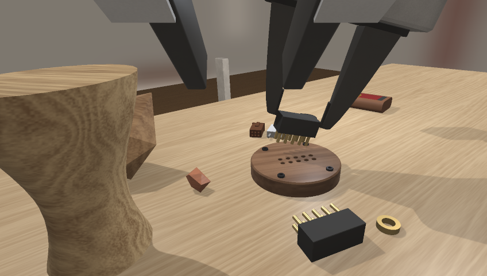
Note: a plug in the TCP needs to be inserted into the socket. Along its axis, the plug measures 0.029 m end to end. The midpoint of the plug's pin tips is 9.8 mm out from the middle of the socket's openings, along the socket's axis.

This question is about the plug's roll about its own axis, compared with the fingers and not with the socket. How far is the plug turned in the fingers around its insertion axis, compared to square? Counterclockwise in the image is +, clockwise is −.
22°
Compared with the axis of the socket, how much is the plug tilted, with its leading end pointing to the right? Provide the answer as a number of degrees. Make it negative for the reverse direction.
-16
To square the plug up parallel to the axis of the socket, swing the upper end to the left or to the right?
Left
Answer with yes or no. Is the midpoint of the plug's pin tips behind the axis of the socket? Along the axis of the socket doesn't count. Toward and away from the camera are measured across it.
Yes
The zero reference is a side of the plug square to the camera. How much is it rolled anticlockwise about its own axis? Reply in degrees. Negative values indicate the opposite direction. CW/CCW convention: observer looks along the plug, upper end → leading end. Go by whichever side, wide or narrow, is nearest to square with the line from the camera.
28
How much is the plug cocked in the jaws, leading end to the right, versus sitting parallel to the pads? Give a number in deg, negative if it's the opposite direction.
0
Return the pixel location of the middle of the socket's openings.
(296,159)
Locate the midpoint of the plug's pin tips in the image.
(290,142)
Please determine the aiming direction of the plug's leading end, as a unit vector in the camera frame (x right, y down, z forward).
[-0.23, 0.88, 0.41]
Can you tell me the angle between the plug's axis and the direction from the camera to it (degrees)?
68
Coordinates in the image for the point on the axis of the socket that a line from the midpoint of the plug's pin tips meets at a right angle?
(297,150)
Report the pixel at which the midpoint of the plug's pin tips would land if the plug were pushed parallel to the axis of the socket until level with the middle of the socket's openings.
(290,150)
